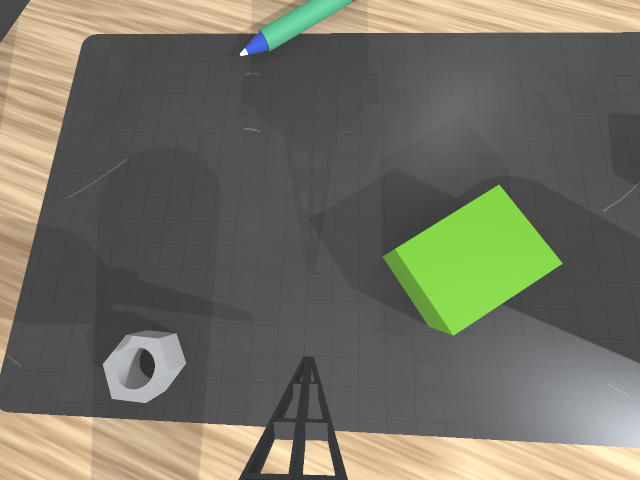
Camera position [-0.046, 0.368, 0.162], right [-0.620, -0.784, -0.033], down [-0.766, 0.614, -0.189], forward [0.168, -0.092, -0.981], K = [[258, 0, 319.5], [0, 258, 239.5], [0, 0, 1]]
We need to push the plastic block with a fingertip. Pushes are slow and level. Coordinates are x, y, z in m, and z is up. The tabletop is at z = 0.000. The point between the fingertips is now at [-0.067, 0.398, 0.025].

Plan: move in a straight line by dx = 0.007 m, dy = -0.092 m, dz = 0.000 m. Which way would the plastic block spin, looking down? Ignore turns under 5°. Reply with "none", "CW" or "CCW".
CW

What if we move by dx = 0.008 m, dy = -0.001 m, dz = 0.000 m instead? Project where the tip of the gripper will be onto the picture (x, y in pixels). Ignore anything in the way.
[300, 345]
